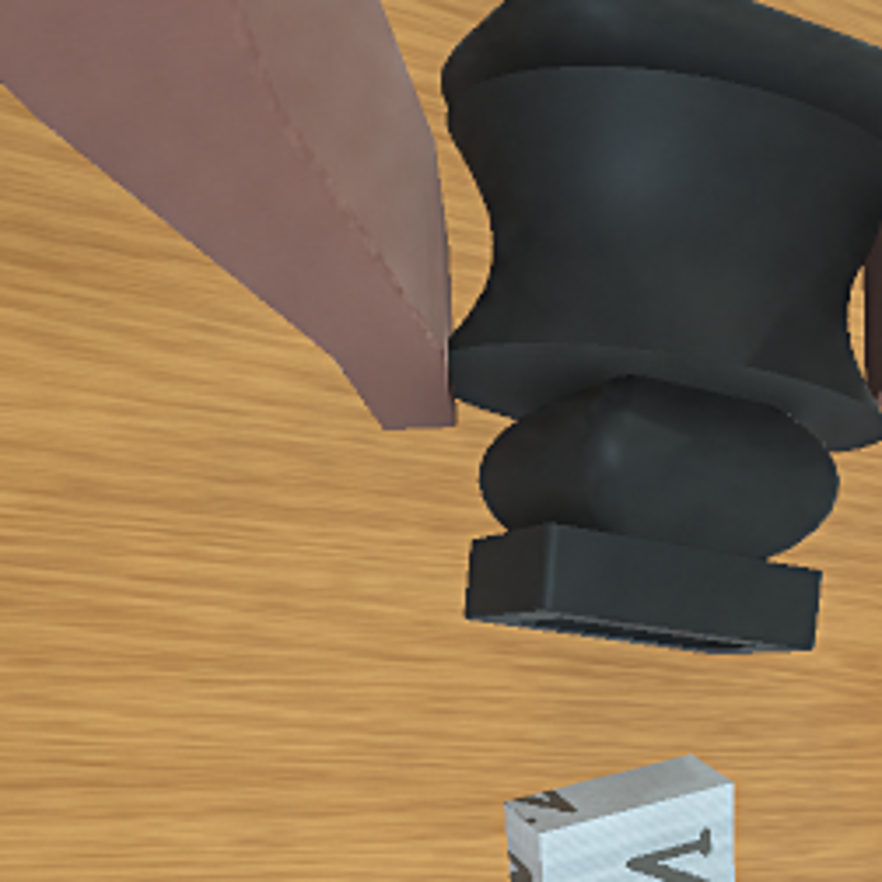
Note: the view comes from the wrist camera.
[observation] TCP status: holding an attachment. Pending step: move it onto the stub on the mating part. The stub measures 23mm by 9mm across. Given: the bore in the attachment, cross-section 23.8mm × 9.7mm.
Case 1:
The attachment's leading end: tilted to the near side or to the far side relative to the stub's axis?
near side
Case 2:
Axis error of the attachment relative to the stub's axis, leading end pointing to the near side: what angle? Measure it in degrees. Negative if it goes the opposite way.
+25
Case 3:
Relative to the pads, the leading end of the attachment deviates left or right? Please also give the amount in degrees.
left, 8 deg
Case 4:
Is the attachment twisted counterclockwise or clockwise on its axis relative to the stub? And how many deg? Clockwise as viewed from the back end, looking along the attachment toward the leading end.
counterclockwise, 2 deg
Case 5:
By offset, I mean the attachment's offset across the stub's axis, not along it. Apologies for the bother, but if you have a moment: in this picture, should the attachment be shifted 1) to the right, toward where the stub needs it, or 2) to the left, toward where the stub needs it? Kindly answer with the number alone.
2
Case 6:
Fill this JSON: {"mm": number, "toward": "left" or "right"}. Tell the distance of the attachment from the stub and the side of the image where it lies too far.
{"mm": 2.6, "toward": "right"}
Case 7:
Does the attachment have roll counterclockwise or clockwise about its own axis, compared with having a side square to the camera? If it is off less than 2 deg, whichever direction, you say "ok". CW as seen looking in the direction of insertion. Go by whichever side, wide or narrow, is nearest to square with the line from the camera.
counterclockwise
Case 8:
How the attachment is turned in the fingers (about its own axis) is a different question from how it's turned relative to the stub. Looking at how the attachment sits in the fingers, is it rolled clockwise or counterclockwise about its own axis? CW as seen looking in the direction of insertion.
counterclockwise
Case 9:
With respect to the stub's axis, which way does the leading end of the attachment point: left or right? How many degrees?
left, 8 deg
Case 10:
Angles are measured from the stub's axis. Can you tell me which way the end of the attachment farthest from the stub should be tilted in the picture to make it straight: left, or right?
Left
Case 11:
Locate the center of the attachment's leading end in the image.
(638, 635)
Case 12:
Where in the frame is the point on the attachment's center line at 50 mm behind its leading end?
(688, 135)
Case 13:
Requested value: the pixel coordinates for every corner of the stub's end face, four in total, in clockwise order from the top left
(504, 802), (691, 754), (733, 782), (539, 833)
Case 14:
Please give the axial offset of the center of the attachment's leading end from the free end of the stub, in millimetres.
17.0 mm
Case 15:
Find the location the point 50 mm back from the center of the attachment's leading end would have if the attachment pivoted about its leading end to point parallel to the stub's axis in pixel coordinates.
(620, 89)
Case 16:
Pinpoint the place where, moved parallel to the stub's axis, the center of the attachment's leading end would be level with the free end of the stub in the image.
(642, 785)
